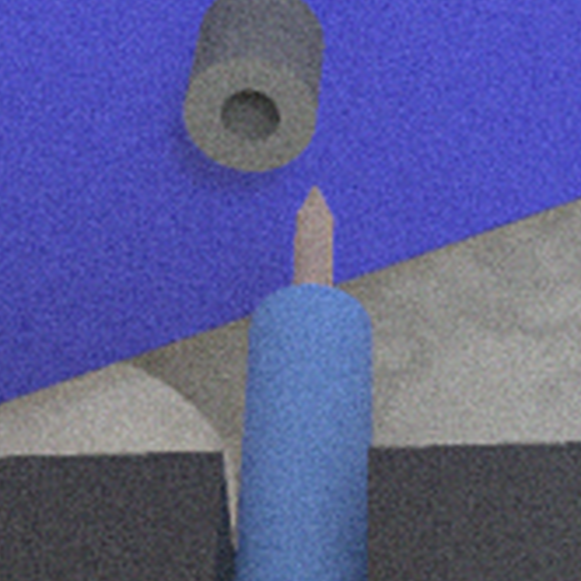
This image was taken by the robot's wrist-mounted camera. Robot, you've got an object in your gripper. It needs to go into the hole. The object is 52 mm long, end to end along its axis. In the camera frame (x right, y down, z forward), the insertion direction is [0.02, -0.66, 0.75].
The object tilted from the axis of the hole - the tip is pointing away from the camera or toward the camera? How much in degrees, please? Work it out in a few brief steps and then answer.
If it were straight, the object would be seen about 34° from end-on
It's seen about 35° from end-on
Its back end leans 35 - 34 = 1° away from the camera, so its tip points toward the camera
=> Toward, 1°

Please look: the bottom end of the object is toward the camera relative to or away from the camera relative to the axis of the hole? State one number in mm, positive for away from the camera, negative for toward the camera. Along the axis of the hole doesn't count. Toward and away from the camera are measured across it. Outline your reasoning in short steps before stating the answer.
Tip at [315, 187], hole at [249, 115]
Gap along the axis ≈ 10.8 mm
Pushed straight in, it lands at [325, 102]
Its miss has a component of 24.4 px toward the camera
Scale that way ≈ 12.2 px/mm
Offset = 24.4 / 12.2 = 2.0 mm
=> -2.0

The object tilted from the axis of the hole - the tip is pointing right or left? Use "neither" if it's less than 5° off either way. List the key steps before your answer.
Tip at [315, 187]
30 mm back along its center line: [306, 495]
If it were straight, that would be at [282, 483]
The difference has a component of 25.0 px right
At about 17.74 px/mm, that's 25.0 / 17.74 = 1.4 mm
Its back end leans asin(1.4 / 30) = 3° that way, so its tip points left
=> neither

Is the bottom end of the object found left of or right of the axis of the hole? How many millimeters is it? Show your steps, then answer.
Tip at [315, 187], hole at [249, 115]
Gap along the axis ≈ 10.8 mm
Pushed straight in, it lands at [325, 102]
Its miss has a component of 72.7 px right
Scale that way ≈ 14.25 px/mm
Offset = 72.7 / 14.25 = 5.1 mm
=> Right, 5.1 mm

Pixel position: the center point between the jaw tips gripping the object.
[302, 512]

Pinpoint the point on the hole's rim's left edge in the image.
[220, 111]

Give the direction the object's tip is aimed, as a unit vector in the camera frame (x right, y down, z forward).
[-0.03, -0.68, 0.73]

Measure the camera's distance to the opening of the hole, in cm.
15.9 cm
